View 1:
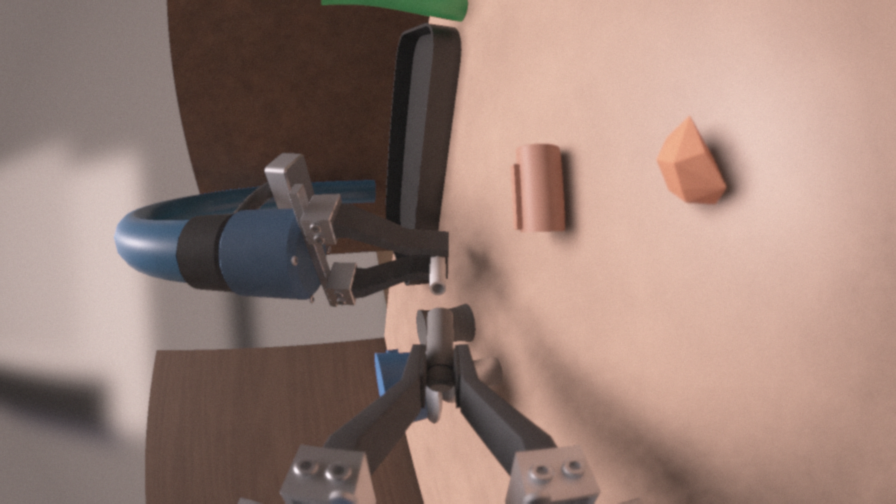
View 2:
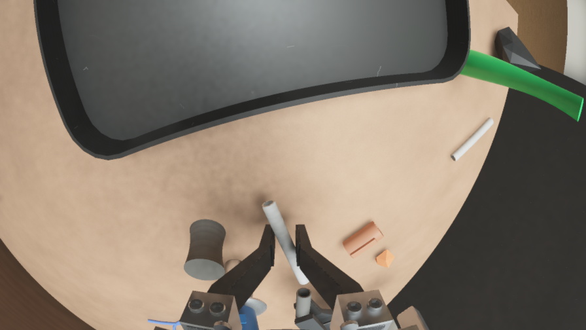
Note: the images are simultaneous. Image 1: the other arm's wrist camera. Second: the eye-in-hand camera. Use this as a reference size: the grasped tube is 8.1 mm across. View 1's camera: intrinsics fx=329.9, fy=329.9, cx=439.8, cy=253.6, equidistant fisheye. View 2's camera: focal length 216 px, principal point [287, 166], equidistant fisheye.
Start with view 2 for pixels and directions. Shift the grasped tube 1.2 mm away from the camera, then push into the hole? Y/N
No. Tilt the grasped tube's tail end 19.9° right and 2.8° away from the camera, pivoting on its leading end. Then make that move, and slide it straight in.
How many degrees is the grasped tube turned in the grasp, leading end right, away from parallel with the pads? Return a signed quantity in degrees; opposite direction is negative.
20.1
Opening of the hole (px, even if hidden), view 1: [440, 314]
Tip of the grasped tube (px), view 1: [437, 288]
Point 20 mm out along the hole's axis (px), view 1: [440, 280]
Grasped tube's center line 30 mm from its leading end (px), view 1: [438, 261]
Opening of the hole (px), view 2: [303, 292]
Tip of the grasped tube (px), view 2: [304, 280]
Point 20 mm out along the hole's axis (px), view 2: [305, 274]
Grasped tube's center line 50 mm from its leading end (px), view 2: [277, 224]
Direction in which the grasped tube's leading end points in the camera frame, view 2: [0.34, 0.90, 0.27]
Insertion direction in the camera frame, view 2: [0.00, 0.96, 0.27]
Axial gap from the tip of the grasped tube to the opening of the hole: 15.3 mm
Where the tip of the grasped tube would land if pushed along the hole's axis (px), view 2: [303, 293]
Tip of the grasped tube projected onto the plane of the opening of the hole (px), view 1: [437, 314]
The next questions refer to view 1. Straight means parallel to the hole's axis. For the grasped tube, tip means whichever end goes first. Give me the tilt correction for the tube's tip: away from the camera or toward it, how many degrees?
Away from the camera, 20.1°
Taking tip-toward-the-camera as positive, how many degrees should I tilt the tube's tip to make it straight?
-20.1 degrees
